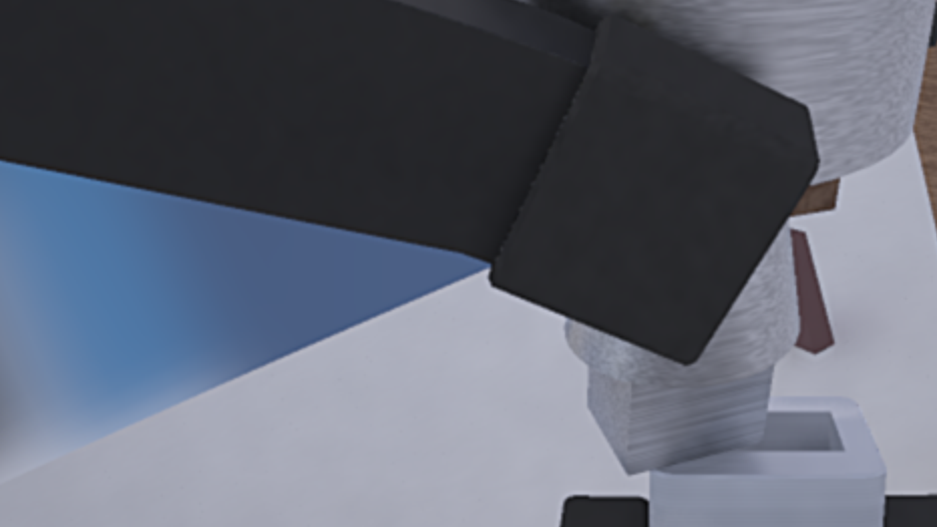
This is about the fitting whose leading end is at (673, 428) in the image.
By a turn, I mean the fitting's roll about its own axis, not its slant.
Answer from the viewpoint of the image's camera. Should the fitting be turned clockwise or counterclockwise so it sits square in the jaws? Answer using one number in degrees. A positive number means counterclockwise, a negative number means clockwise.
-25
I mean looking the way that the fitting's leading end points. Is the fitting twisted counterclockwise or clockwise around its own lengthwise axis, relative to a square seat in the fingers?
Counterclockwise
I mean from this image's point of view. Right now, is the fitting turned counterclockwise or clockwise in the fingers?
Counterclockwise
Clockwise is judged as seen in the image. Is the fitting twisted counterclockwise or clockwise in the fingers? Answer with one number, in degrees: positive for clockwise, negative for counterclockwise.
-25
